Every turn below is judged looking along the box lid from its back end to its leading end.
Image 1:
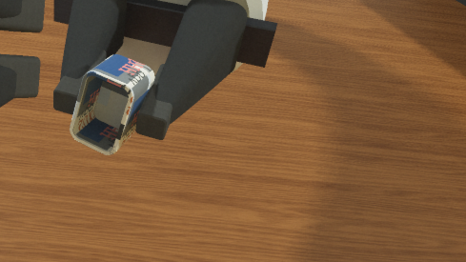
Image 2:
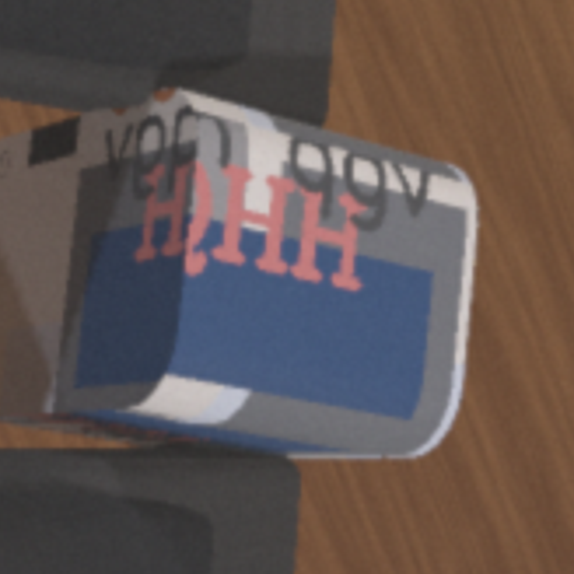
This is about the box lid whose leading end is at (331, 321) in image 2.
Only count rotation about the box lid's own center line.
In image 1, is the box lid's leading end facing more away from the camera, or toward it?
toward
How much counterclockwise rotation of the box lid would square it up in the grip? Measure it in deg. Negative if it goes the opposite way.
-6
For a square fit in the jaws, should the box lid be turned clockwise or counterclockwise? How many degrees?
clockwise, 6 degrees
